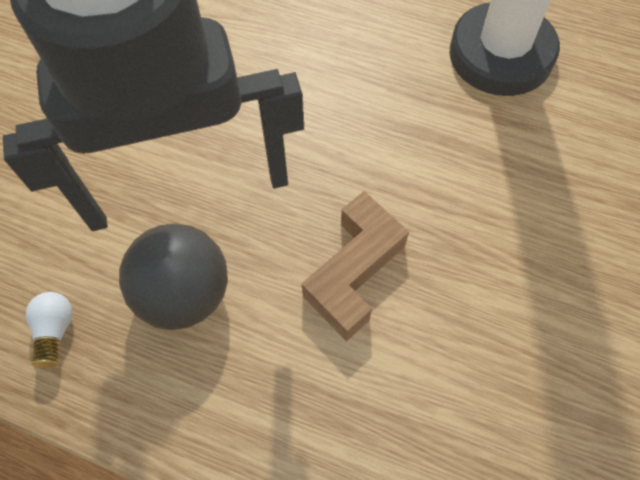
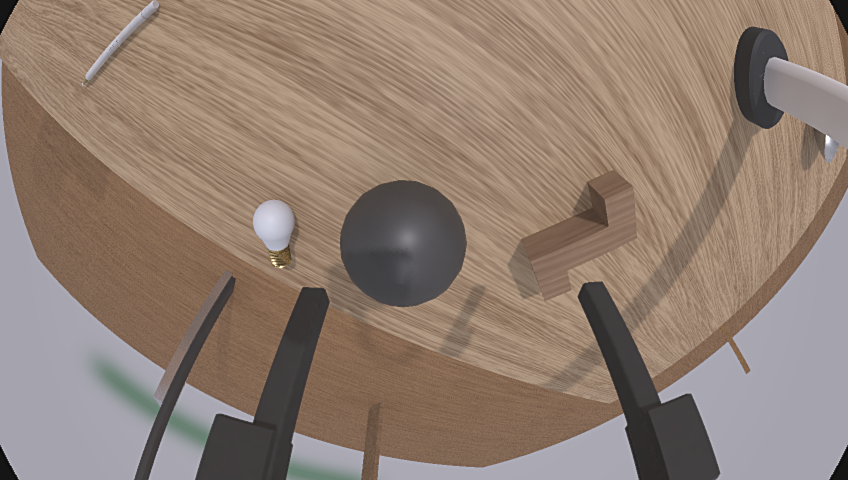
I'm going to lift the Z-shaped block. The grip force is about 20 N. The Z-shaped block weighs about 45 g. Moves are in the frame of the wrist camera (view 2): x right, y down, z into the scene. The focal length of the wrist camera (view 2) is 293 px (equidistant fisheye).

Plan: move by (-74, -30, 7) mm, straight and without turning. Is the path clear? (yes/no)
yes

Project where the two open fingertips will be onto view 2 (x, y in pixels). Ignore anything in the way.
(197, 222) and (393, 214)

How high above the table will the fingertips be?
72 mm

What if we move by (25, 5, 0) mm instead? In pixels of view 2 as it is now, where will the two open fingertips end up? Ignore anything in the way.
(392, 310) and (624, 298)

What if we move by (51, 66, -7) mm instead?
(456, 449) and (649, 411)

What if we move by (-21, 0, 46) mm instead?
(318, 279) and (502, 278)

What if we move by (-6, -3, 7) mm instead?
(318, 284) and (559, 281)

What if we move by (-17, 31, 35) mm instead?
(321, 338) and (513, 339)

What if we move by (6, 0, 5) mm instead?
(345, 294) and (585, 287)

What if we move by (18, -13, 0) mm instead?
(373, 264) and (615, 258)

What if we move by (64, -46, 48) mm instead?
(474, 194) and (625, 198)
